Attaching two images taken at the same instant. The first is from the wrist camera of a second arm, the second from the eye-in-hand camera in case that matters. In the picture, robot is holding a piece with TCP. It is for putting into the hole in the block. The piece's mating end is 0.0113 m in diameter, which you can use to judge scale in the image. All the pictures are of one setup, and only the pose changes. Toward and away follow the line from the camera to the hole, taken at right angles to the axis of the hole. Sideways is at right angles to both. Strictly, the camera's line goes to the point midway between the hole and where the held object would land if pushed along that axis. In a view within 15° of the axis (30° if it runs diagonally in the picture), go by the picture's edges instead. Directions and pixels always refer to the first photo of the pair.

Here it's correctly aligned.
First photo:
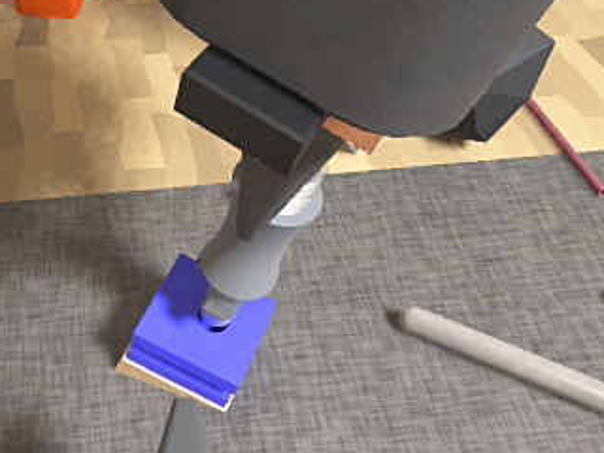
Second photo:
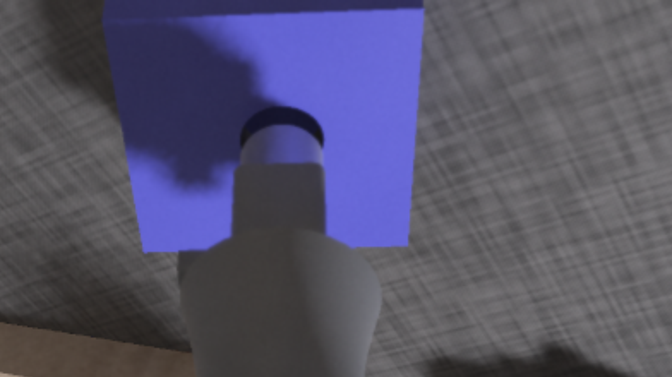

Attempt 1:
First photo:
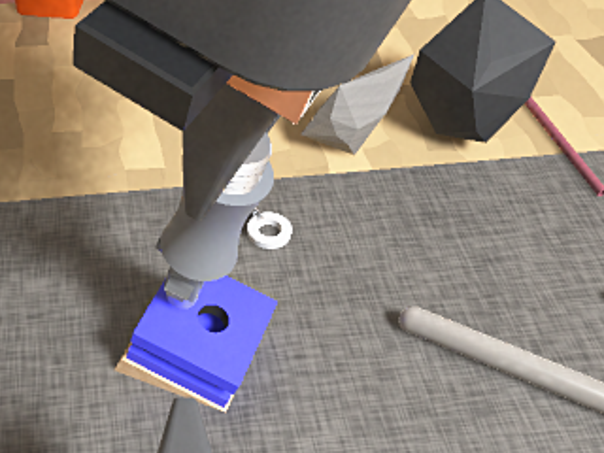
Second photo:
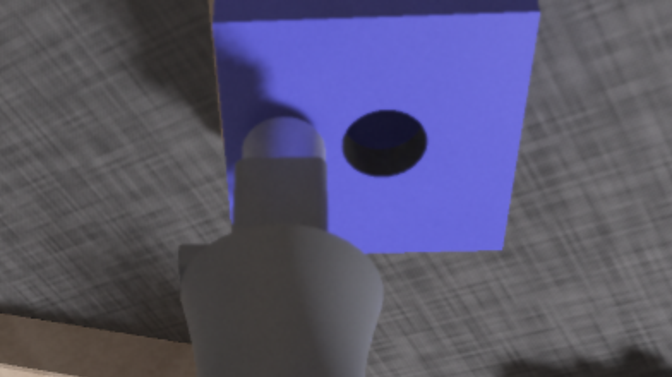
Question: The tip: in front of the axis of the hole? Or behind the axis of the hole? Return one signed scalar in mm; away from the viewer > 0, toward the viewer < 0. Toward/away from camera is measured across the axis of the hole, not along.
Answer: +2
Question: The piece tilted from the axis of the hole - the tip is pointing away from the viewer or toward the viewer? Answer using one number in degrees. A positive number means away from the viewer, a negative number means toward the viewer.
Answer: +1
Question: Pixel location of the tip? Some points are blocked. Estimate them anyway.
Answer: [181, 295]

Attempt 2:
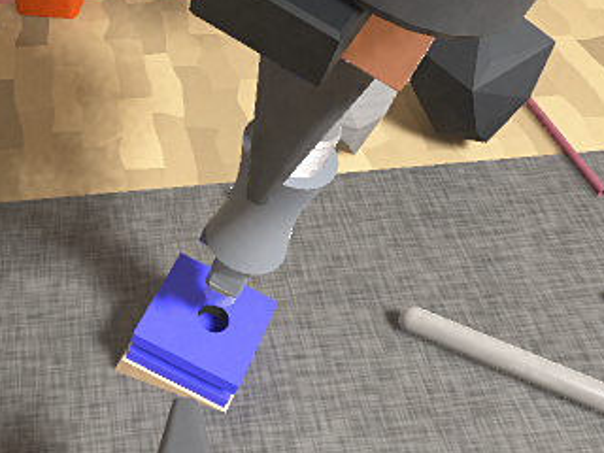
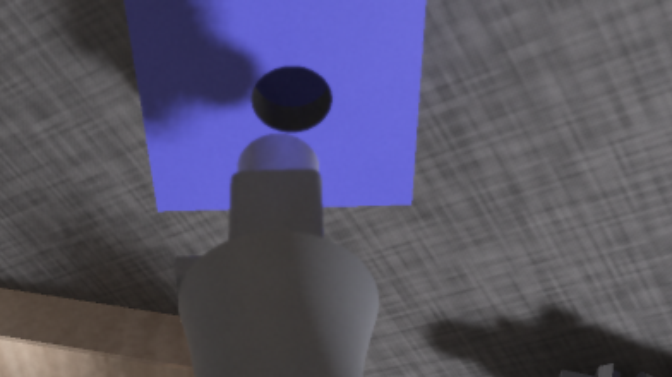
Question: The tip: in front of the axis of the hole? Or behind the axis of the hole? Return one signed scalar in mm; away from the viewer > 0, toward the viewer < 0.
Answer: 0
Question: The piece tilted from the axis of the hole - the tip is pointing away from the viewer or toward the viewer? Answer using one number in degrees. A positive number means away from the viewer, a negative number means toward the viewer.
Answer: -1
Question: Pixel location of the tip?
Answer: [219, 293]

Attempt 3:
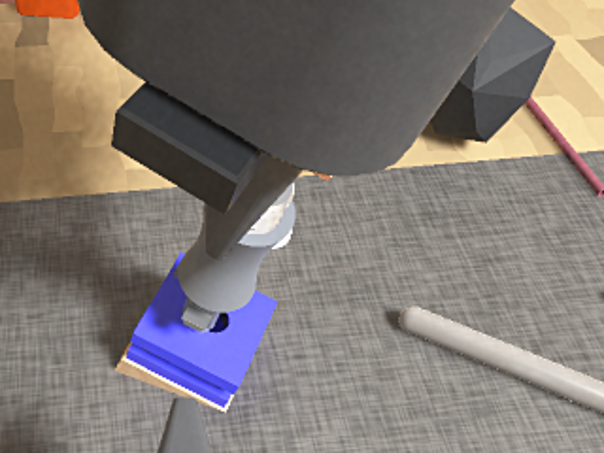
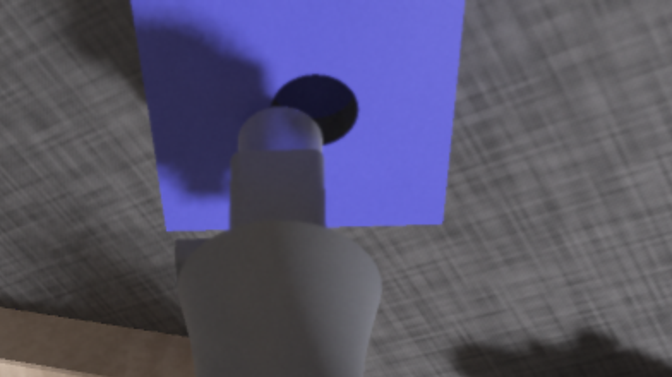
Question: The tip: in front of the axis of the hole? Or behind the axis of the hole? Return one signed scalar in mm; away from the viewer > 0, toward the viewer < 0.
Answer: -4
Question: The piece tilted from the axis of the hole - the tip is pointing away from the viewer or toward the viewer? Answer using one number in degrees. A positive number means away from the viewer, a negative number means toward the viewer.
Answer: +3
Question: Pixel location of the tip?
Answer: [198, 319]
